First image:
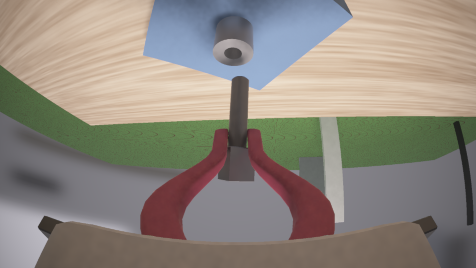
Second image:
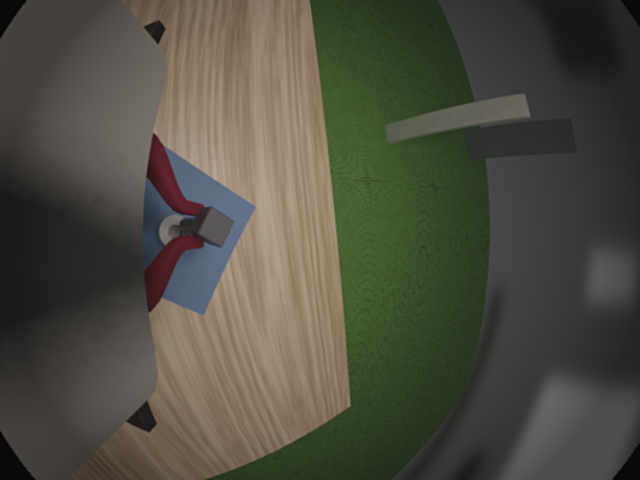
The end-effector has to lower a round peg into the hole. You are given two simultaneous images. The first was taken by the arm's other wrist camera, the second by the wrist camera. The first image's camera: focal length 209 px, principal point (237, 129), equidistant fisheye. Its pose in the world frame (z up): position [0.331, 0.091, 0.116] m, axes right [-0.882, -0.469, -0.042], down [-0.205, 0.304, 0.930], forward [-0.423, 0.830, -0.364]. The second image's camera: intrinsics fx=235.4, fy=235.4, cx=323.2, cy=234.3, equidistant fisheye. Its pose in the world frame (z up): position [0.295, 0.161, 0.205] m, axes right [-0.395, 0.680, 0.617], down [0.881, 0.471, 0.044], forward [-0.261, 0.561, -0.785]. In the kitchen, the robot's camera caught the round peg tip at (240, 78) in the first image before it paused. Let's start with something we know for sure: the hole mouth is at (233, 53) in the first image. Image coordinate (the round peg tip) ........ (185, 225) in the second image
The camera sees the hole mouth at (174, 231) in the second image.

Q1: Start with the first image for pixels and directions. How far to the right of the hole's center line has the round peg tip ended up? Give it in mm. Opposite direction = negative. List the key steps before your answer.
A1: Tip at (240, 78), hole at (233, 53)
Gap along the axis ≈ 12.2 mm
Pushed straight in, it lands at (241, 61)
Its miss has a component of 8.6 px to the right
Scale that way ≈ 1.82 px/mm
Offset = 8.6 / 1.82 = 4.7 mm
Final answer: 4.7
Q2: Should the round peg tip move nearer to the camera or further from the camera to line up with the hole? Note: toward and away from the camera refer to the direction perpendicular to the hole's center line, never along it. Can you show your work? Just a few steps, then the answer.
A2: Tip at (240, 78), hole at (233, 53)
Gap along the axis ≈ 12.2 mm
Pushed straight in, it lands at (241, 61)
Its miss has a component of 7.4 px further from the camera
Scale that way ≈ 1.17 px/mm
Offset = 7.4 / 1.17 = 6.3 mm
Final answer: nearer
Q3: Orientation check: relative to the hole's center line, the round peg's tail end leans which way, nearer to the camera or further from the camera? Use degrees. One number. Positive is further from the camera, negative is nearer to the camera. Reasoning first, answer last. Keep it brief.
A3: If it were straight, the round peg would be seen about 55° from end-on
It's seen about 65° from end-on
Its tail end leans 65 - 55 = 10° further from the camera, so its tip points nearer to the camera
Final answer: 10
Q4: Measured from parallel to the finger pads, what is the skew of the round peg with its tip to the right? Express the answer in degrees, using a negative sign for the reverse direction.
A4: 3
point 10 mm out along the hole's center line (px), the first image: (231, 67)
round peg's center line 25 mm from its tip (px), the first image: (238, 124)
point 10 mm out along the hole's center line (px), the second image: (175, 232)
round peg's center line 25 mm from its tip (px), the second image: (197, 226)
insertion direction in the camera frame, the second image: [-0.62, -0.04, 0.79]
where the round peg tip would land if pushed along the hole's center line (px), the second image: (184, 225)
